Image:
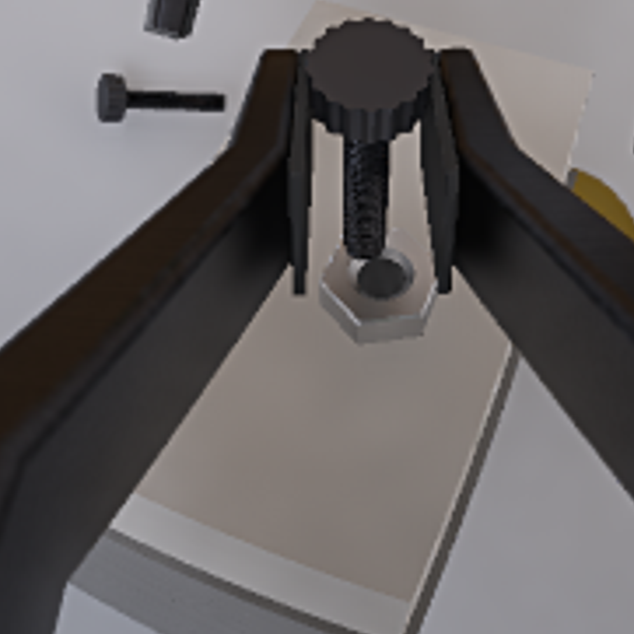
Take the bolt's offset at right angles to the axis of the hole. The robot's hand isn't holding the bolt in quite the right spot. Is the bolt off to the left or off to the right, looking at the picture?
It's off to the left.

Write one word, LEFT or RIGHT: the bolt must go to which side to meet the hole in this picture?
RIGHT

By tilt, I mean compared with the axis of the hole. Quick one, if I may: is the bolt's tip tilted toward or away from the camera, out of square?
Away

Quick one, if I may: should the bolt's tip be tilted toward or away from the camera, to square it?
Toward

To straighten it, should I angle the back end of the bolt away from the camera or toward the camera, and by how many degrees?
Away from the camera, 2 degrees

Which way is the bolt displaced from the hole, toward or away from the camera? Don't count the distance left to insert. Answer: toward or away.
away
